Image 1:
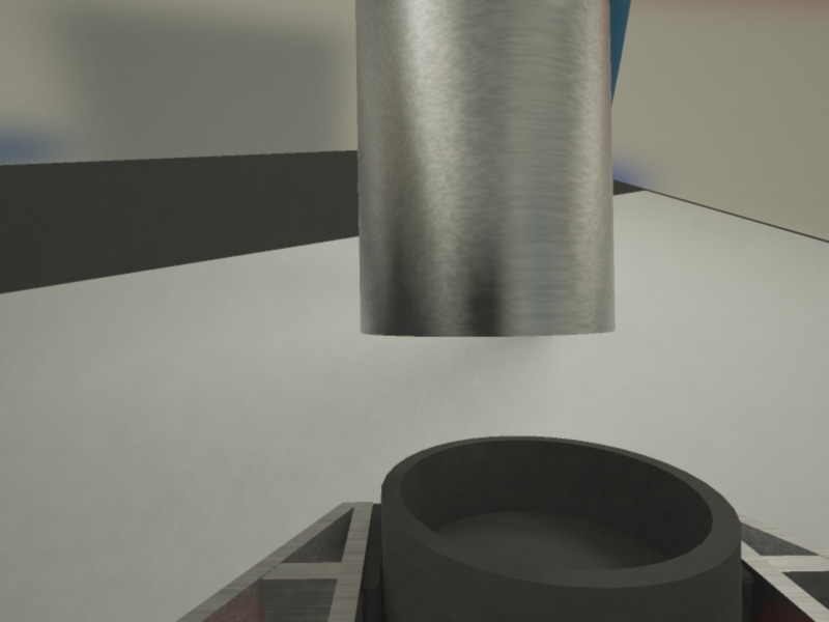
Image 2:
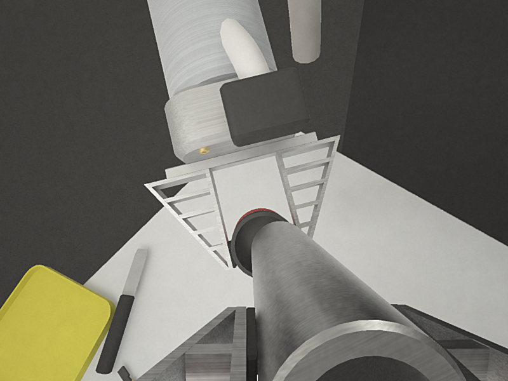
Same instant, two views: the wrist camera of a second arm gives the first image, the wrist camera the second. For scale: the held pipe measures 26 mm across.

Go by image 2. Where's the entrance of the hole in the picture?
(264, 245)

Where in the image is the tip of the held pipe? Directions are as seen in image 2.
(280, 249)

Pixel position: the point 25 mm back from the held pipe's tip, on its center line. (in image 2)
(288, 266)

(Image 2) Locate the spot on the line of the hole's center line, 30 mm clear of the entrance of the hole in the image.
(269, 260)

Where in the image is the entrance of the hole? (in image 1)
(541, 484)

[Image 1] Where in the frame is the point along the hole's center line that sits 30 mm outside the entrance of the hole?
(537, 204)

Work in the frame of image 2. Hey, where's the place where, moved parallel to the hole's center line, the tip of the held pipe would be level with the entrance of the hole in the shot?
(276, 242)

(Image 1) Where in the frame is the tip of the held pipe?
(482, 330)

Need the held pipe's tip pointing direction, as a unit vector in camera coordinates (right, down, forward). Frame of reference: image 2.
[-0.02, -0.02, 1.00]

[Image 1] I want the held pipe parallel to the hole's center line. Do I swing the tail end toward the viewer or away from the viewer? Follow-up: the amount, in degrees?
Toward, 1°

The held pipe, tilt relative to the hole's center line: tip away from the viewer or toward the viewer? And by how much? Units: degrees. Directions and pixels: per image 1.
Toward, 1°

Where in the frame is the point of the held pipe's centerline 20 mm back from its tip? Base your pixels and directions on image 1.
(479, 143)

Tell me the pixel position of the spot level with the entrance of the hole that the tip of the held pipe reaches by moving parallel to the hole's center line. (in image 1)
(485, 485)

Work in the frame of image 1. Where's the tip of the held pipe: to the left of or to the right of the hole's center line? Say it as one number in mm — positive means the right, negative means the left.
-6.0

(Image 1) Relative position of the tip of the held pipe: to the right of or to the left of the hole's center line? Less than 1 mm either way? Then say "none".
Left
